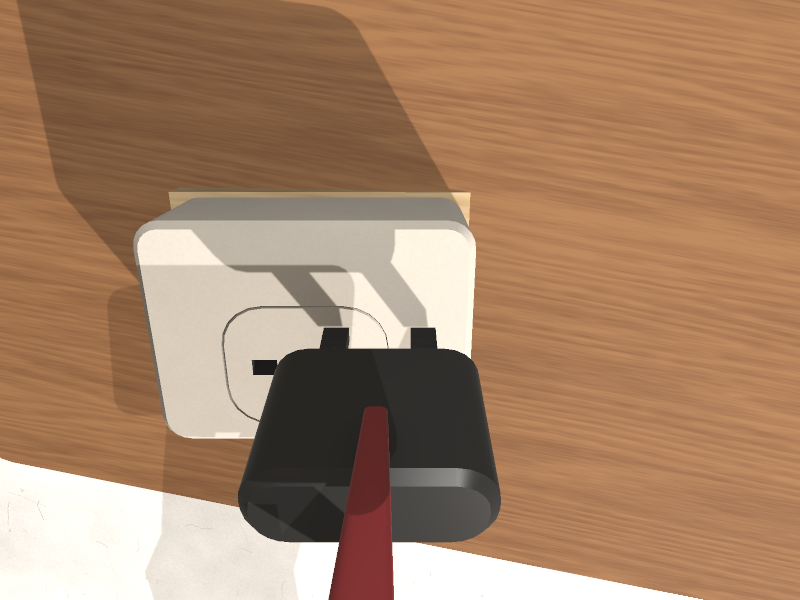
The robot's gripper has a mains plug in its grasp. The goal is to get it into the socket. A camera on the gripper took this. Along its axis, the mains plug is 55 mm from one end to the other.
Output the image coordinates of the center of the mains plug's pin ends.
(379, 332)
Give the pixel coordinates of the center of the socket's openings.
(306, 367)
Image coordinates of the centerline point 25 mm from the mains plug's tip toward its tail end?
(376, 398)
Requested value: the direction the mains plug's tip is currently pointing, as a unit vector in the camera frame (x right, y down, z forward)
[0.00, -0.52, 0.85]
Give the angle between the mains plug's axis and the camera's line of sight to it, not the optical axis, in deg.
35°
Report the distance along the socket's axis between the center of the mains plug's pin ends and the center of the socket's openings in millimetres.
1.9 mm
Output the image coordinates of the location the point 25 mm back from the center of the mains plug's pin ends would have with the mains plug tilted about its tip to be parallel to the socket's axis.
(375, 380)
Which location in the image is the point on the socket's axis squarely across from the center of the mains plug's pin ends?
(305, 370)
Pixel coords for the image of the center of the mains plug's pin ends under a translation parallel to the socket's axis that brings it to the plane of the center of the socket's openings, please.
(380, 329)
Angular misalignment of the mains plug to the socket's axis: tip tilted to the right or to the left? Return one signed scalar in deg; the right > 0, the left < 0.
-3
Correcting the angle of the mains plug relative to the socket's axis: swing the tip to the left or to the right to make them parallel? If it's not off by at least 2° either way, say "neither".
Right
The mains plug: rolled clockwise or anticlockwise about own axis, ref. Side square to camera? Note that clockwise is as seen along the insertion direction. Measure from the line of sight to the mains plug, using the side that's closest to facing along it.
Anticlockwise
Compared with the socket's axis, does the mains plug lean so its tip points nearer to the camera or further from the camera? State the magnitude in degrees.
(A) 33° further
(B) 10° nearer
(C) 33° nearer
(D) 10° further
B
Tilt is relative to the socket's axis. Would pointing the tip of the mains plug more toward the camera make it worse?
Yes
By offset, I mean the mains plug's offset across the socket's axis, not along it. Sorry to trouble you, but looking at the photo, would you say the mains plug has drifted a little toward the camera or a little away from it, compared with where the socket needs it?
toward
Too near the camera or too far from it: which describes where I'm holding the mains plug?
Too near the camera.
